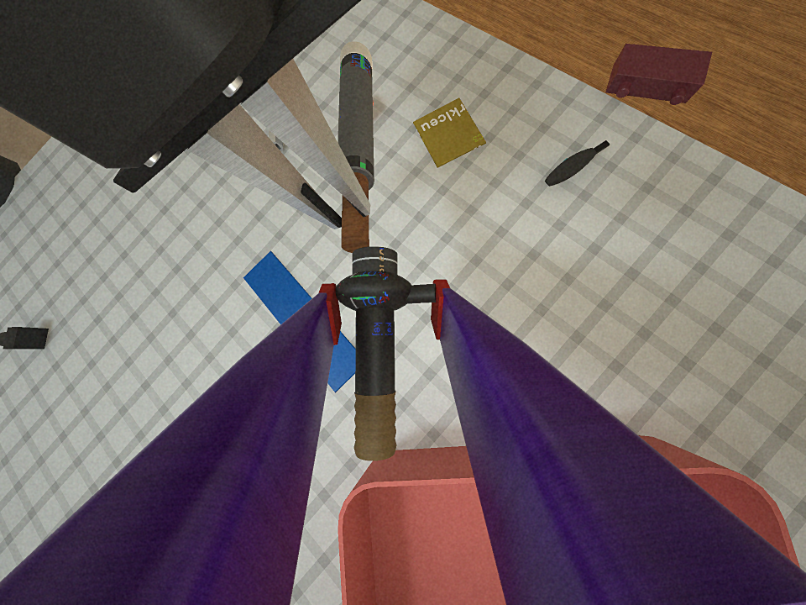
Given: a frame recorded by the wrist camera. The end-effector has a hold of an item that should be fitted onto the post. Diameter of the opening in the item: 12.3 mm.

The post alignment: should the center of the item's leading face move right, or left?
left

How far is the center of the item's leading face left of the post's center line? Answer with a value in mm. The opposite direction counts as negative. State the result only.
-8
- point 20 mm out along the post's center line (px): (355, 289)
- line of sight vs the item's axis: 72°
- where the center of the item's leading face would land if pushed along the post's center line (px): (374, 242)

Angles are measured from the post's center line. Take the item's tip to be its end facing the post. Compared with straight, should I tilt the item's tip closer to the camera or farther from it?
Farther from the camera.

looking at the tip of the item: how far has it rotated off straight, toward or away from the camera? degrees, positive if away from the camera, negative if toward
-11°
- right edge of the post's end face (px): (369, 246)

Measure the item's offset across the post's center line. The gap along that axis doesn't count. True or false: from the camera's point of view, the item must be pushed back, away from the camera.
True
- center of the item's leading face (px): (375, 253)
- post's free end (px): (355, 246)
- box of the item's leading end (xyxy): [352, 246, 397, 260]
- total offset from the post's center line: 9 mm
